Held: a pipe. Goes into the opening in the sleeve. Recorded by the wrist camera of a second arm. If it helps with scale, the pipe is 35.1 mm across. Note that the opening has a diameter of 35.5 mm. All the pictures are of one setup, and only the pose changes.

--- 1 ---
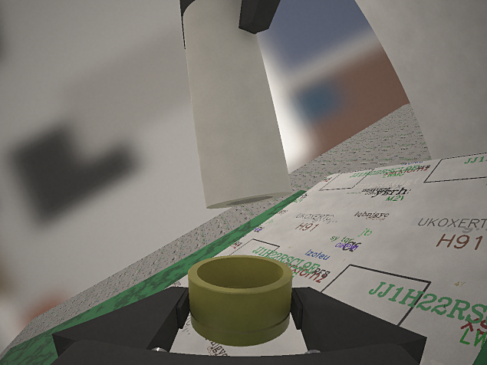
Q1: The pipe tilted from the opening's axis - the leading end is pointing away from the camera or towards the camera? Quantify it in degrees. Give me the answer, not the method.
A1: towards, 12.1 degrees
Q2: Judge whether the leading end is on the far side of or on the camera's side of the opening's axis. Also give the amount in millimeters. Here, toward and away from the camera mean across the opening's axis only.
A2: far side, 3.2 mm

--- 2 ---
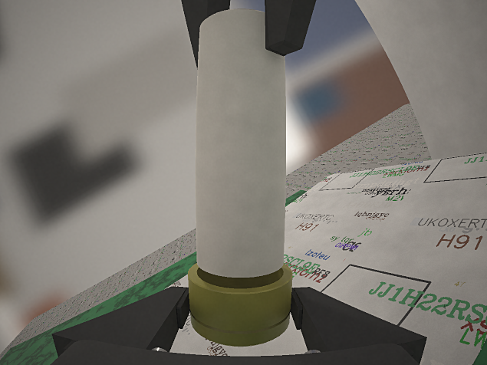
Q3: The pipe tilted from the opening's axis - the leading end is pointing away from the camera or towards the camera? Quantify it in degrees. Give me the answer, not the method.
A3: 0.0 degrees
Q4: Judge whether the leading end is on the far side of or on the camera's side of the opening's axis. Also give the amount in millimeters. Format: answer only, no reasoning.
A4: 0.0 mm

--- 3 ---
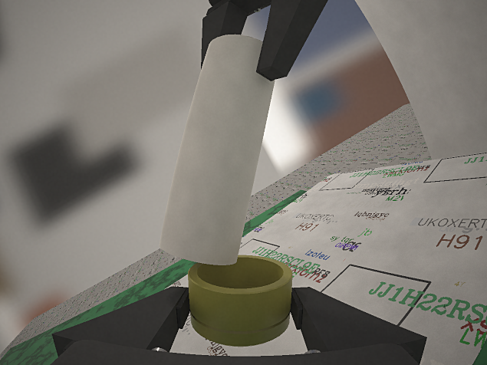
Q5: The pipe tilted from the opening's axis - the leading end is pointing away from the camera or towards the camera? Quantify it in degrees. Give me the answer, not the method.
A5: towards, 6.0 degrees
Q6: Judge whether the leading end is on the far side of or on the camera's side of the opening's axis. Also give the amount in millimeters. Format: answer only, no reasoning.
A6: far side, 11.5 mm
